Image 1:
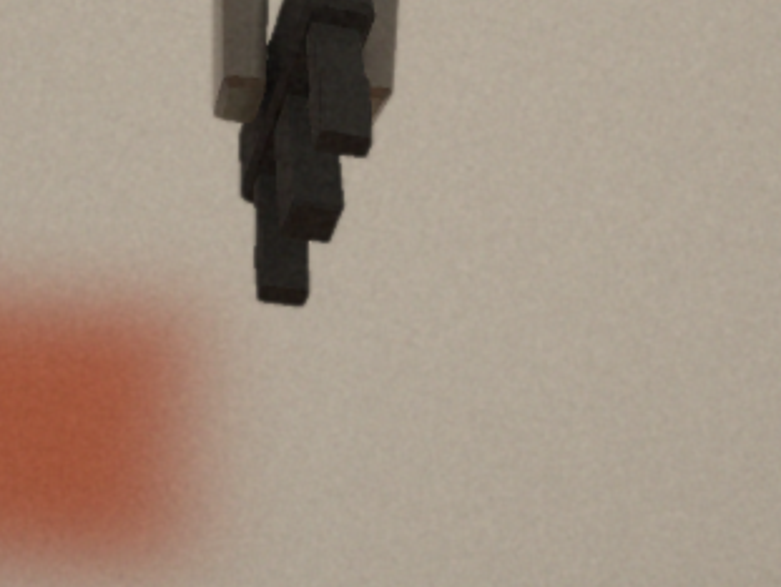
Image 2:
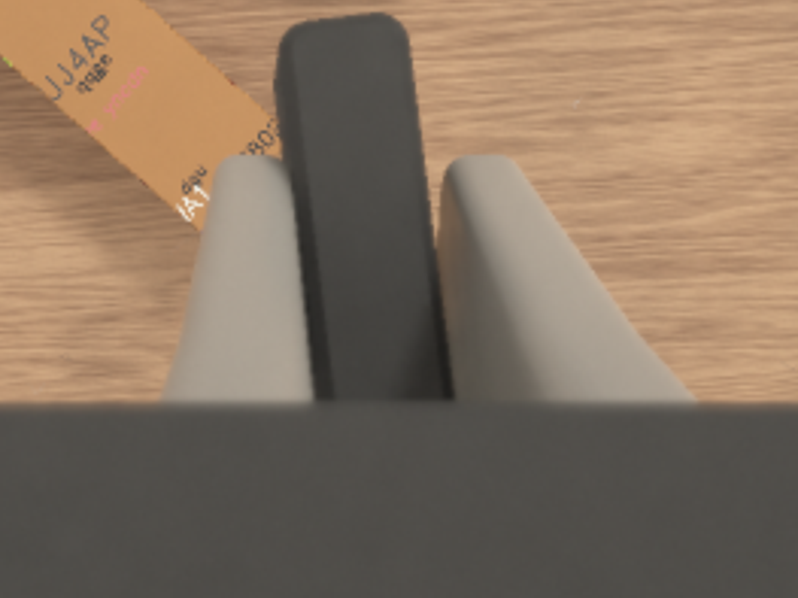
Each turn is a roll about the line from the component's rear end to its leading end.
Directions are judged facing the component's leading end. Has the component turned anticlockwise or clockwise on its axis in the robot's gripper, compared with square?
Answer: Clockwise
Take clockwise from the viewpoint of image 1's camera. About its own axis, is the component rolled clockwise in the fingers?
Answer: Yes
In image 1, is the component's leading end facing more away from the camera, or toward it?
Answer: Toward
